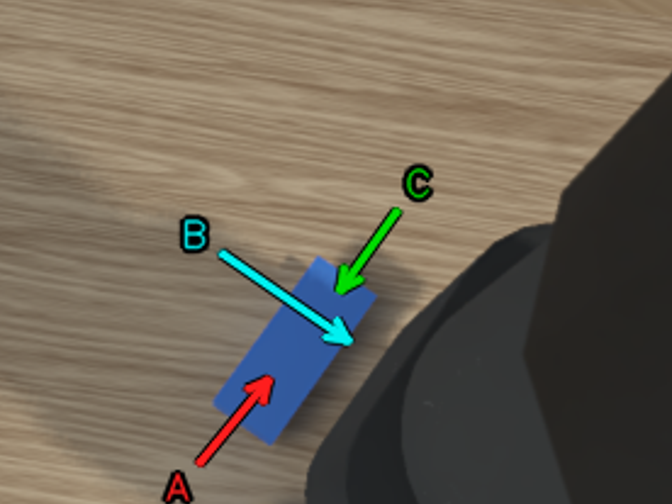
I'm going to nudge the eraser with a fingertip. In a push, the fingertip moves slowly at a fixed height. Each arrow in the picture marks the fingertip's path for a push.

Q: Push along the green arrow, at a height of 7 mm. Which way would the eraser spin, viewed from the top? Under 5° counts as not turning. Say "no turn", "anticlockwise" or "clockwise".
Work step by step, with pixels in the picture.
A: The push goes from (396, 211) to (340, 289).
In the picture, it goes mostly down.
The center of mass is at (293, 352).
The push's line passes through the center of mass.
Pushing down, through the center of mass, slides it with almost no turn.
Answer: no turn
